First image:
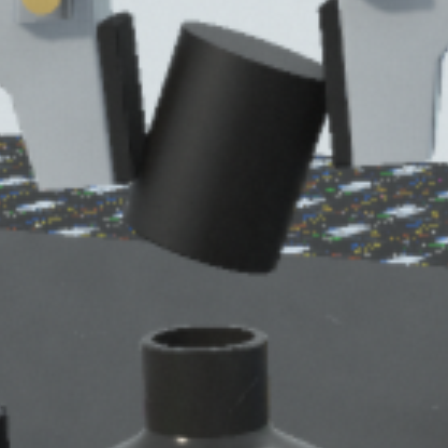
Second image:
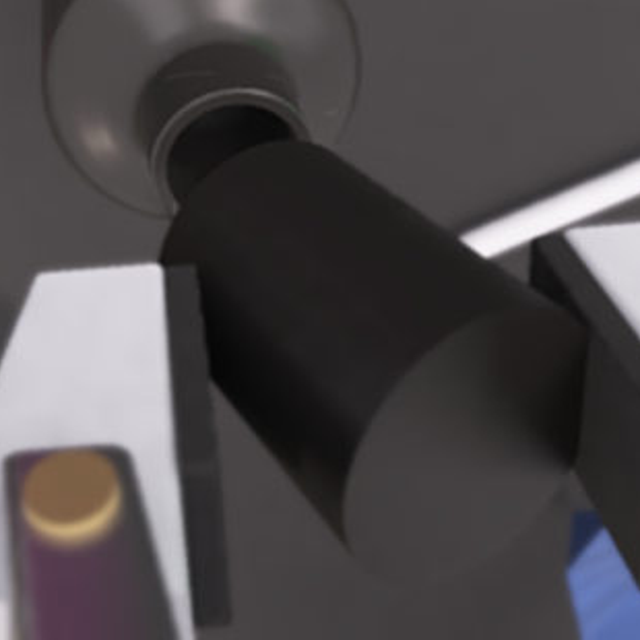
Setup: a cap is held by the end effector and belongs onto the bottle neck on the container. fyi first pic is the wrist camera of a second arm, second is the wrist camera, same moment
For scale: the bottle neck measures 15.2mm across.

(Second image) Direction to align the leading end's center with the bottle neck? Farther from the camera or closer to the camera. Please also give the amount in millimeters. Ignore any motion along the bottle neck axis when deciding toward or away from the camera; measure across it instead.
1 mm closer
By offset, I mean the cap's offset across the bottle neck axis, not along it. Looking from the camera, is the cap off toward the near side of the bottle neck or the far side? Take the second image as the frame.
Far side
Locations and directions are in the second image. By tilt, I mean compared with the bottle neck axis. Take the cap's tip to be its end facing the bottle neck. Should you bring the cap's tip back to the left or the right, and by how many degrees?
The right, 19°
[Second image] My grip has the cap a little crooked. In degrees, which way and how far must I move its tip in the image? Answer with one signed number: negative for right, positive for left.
-19°
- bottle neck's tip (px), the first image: (203, 337)
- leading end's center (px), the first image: (199, 243)
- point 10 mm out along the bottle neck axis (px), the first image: (200, 253)
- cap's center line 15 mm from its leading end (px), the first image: (238, 122)
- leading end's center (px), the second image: (262, 249)
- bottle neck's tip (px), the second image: (234, 166)
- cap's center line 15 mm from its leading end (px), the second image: (384, 362)
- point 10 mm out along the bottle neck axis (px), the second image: (257, 228)
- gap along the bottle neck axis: 11 mm
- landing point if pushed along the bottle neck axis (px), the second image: (236, 176)
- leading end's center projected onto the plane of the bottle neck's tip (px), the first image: (202, 339)
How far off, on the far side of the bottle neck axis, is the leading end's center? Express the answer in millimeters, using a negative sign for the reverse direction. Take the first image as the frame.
-1
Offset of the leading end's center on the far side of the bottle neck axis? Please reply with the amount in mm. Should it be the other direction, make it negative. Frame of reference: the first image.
-1
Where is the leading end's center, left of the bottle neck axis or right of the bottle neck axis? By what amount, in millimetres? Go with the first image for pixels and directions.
0 mm
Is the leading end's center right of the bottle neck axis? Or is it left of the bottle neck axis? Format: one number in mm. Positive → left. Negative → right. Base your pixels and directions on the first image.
0
